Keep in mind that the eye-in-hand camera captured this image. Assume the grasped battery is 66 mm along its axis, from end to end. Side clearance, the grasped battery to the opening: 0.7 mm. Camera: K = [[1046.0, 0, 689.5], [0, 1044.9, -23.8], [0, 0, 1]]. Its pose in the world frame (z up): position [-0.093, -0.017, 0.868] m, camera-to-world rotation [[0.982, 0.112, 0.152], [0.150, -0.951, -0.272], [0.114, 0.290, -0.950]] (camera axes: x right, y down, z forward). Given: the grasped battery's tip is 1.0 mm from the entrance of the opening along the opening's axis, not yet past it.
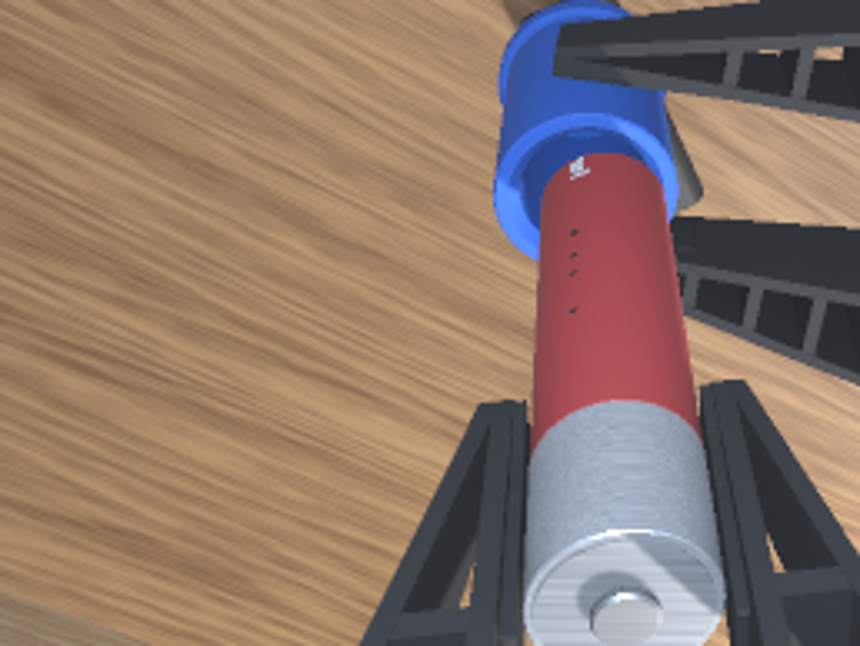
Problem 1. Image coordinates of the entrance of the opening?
(586, 196)
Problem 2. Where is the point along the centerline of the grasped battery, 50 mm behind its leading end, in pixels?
(618, 476)
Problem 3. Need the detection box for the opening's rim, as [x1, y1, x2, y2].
[518, 137, 653, 252]
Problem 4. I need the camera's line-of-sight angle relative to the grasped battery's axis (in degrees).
33°
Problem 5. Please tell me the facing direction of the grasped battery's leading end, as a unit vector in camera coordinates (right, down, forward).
[-0.11, -0.35, 0.93]
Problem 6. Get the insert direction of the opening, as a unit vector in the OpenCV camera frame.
[-0.11, -0.35, 0.93]
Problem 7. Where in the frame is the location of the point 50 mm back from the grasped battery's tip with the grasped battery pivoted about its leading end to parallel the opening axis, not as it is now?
(618, 476)
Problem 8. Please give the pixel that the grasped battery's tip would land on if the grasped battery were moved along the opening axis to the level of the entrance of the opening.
(603, 201)
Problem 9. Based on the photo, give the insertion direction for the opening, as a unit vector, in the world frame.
[0.00, 0.07, -1.00]
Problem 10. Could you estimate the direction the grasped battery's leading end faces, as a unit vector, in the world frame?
[0.00, 0.07, -1.00]
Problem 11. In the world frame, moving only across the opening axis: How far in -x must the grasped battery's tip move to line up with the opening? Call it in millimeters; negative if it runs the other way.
2.6
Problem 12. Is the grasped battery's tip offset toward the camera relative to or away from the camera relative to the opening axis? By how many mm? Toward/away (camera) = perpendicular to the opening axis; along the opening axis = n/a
Away, 1.1 mm
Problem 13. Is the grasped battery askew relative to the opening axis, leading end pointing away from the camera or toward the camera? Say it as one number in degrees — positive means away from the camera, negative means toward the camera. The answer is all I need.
0
